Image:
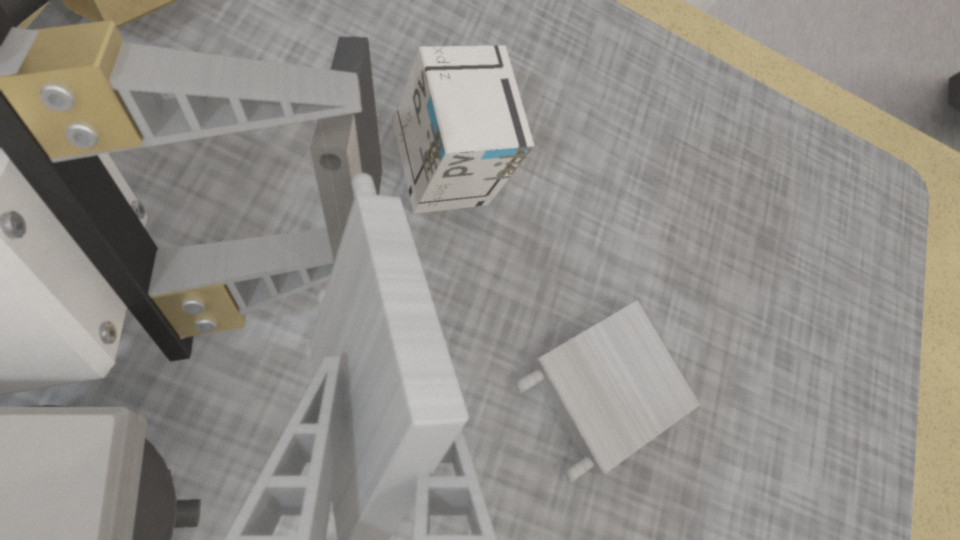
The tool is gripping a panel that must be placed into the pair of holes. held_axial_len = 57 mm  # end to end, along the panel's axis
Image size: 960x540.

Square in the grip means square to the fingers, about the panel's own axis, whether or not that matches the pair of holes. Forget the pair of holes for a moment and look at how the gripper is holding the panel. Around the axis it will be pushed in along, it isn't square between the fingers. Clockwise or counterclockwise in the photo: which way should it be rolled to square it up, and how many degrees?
counterclockwise, 20 degrees
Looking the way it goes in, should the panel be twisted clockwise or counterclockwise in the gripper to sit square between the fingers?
It should be twisted counterclockwise in the gripper.
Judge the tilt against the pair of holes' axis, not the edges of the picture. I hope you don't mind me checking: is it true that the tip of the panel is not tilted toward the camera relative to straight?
Yes
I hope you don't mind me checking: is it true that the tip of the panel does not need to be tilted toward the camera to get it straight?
No
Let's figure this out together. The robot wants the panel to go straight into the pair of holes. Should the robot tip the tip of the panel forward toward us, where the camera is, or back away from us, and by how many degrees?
Forward toward us, 5 degrees.
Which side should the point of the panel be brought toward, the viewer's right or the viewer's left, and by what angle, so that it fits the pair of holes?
The viewer's right, 15°
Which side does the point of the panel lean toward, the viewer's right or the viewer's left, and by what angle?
The viewer's left, 15°
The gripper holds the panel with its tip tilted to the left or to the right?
The tip is tilted to the left.
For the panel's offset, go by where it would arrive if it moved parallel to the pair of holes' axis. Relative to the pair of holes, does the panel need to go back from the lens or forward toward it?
Forward toward the lens, 2.7 mm.
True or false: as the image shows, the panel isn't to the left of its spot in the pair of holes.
True
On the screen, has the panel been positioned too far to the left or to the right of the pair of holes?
It has been positioned too far to the right.
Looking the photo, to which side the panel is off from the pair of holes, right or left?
Right
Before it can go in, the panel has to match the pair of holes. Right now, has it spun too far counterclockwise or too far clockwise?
clockwise
